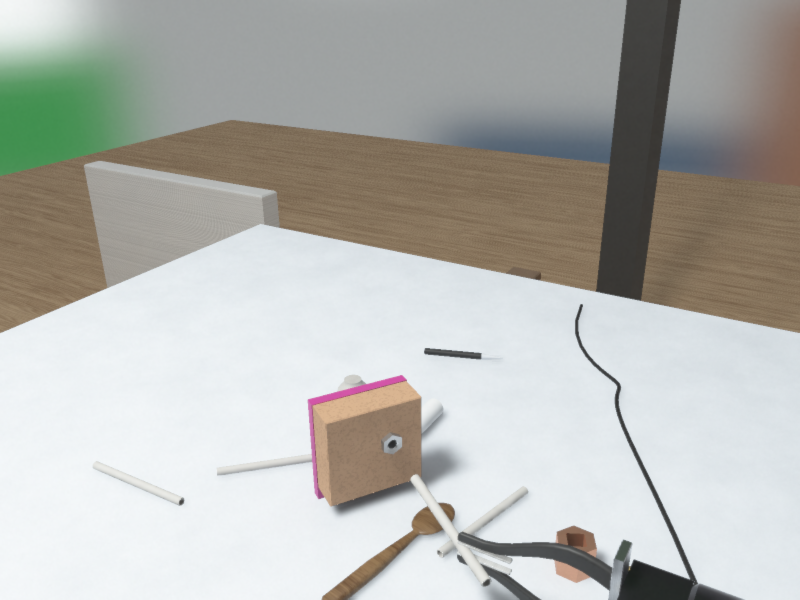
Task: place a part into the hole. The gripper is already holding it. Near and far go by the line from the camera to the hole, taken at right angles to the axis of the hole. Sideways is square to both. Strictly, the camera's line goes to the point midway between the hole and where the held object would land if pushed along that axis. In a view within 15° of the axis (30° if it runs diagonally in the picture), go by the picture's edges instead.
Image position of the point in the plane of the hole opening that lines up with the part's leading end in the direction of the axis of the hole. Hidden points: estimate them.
(388, 445)
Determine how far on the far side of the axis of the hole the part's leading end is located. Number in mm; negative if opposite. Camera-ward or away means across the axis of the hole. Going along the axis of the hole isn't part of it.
-2.4
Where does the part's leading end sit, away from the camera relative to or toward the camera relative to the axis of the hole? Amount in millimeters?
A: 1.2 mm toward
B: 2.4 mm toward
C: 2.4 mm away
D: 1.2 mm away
B
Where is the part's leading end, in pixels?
(414, 478)
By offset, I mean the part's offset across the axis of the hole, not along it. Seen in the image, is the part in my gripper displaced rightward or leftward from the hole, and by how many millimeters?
Leftward, 3.1 mm
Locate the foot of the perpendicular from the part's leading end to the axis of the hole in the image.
(419, 477)
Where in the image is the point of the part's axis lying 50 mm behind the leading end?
(447, 525)
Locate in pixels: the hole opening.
(392, 444)
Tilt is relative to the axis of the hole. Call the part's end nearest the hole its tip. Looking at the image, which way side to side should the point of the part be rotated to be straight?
Left
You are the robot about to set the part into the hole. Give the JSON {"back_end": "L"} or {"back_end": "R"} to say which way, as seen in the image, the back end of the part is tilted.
{"back_end": "L"}
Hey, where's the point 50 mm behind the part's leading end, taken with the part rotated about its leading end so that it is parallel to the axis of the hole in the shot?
(448, 520)
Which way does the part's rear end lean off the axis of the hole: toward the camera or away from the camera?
Away
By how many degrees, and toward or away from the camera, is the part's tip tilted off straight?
3 degrees, toward the camera.
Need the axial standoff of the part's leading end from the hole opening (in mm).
45.1 mm
